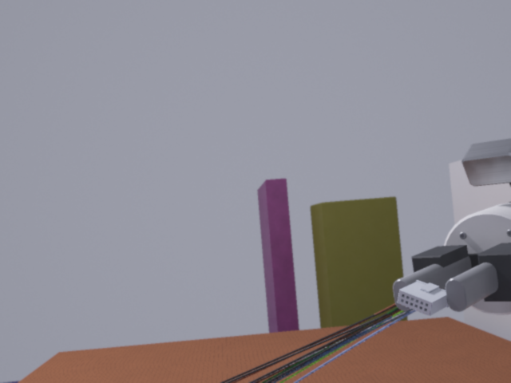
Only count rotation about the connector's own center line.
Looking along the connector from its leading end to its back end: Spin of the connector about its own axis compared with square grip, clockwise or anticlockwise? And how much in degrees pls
20.4 degrees clockwise
